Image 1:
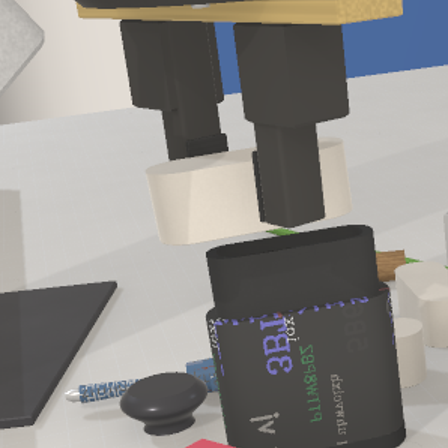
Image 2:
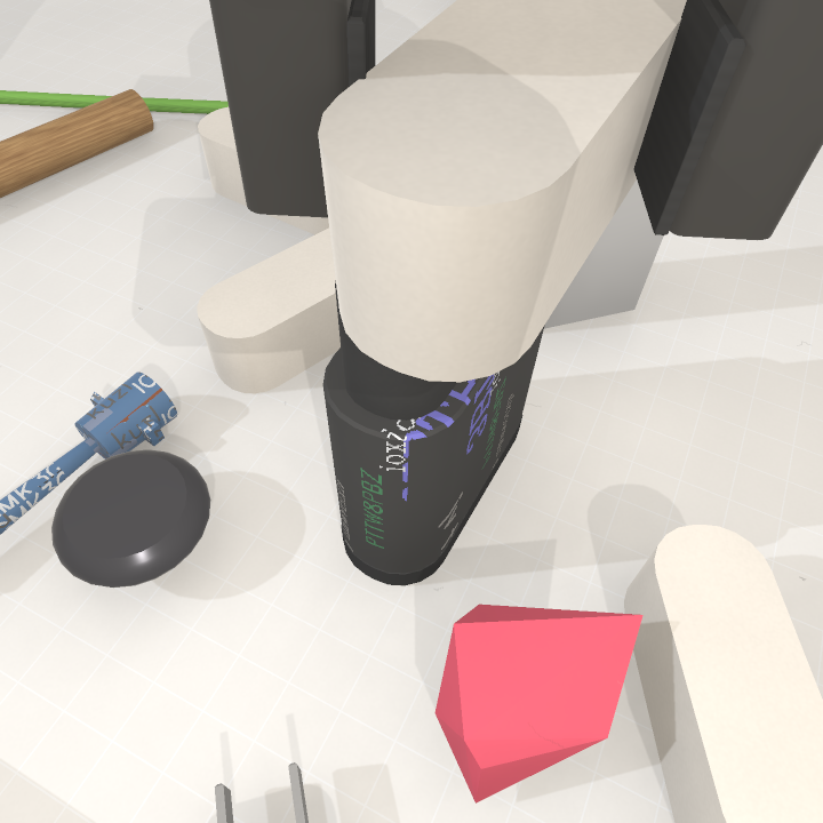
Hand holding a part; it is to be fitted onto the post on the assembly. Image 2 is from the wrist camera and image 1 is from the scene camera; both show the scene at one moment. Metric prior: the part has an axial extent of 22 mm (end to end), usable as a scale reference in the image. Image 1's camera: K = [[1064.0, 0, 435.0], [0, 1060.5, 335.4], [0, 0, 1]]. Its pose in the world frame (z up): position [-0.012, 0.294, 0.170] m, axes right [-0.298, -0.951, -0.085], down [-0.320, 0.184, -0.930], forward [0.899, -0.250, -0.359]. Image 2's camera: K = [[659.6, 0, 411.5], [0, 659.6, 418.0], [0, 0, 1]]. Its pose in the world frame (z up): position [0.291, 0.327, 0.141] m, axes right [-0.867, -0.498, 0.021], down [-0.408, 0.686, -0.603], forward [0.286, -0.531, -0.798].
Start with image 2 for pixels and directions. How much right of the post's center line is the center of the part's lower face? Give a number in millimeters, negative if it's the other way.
7
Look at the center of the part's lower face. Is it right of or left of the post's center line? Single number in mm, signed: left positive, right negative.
-7
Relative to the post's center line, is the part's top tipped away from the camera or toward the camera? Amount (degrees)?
Toward, 1°
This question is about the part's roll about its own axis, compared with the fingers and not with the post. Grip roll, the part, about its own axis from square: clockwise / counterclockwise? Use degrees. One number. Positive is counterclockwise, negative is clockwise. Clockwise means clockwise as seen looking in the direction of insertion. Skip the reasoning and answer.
-28
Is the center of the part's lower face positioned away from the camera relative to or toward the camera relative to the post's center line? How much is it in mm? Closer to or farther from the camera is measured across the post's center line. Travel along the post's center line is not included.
Toward, 15 mm
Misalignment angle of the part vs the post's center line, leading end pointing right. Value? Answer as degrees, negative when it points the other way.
1
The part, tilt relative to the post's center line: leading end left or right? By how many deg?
Right, 1°
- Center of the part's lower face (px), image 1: (257, 223)
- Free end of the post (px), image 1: (290, 241)
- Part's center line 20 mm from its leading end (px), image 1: (246, 160)
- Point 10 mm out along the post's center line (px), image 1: (286, 211)
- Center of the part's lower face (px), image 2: (512, 215)
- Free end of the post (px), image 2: (461, 211)
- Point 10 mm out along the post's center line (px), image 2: (467, 152)
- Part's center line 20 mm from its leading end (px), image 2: (535, 56)
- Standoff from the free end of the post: 11 mm
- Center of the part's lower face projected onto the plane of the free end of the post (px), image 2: (501, 279)
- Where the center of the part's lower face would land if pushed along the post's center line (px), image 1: (262, 255)
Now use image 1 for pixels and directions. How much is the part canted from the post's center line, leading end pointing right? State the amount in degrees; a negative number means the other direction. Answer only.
1
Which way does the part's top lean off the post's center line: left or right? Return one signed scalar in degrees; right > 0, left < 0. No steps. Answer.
-1
